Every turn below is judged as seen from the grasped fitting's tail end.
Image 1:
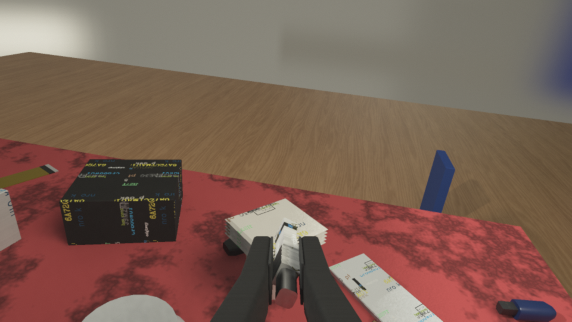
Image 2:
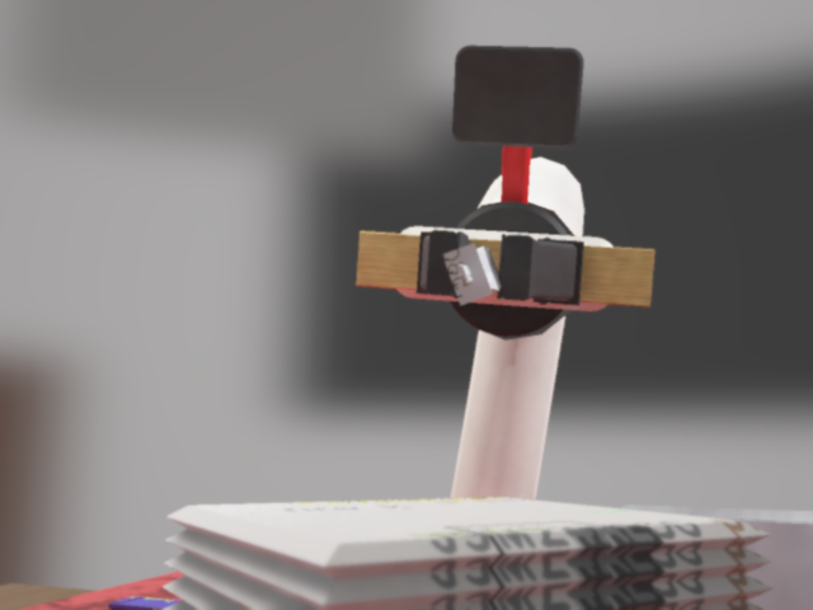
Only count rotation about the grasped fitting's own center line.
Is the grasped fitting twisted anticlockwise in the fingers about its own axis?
no
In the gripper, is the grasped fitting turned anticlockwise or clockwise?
clockwise
